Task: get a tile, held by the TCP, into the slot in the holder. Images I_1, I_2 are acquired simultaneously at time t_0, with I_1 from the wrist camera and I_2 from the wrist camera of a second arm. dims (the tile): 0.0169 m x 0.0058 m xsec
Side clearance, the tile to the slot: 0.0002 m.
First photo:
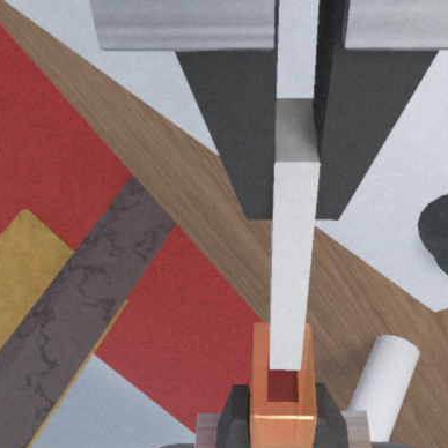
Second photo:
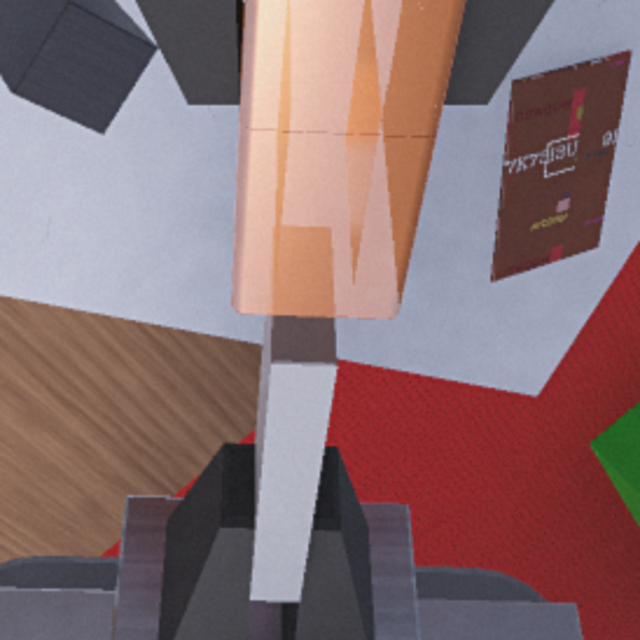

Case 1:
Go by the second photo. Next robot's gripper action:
It's lined up and straight, so guide it straight in.
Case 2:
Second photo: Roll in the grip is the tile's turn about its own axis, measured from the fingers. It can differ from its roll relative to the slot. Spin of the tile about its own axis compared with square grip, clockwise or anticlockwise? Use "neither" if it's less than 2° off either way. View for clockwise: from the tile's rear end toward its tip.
neither
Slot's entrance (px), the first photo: (282, 366)
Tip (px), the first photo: (284, 334)
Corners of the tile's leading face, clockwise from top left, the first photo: (269, 302), (297, 303), (300, 370), (269, 370)
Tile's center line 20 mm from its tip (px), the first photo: (287, 263)
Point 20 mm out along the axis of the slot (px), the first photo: (285, 304)
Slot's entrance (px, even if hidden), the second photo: (312, 209)
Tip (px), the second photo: (303, 290)
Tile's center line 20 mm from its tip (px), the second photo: (289, 412)
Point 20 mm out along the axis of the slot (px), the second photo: (296, 349)
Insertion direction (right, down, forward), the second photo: [0.06, -0.69, -0.72]
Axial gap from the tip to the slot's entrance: 11 mm
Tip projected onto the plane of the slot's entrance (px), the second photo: (312, 209)
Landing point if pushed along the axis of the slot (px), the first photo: (282, 366)
